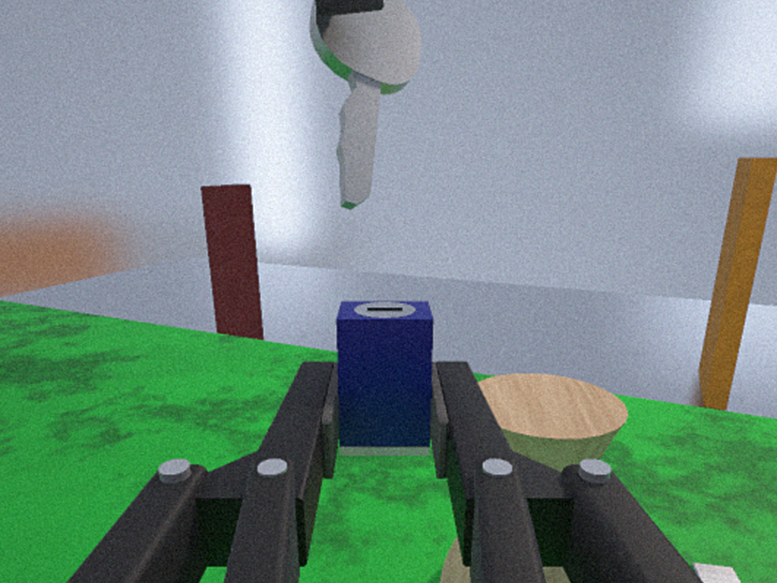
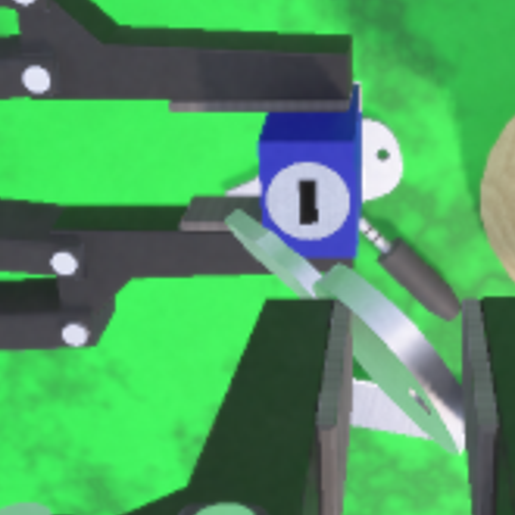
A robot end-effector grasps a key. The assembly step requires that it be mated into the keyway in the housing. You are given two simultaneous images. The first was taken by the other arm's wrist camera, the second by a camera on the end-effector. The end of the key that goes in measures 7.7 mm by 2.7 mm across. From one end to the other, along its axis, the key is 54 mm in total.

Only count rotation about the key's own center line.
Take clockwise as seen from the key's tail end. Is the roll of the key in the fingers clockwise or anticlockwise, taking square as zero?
Anticlockwise
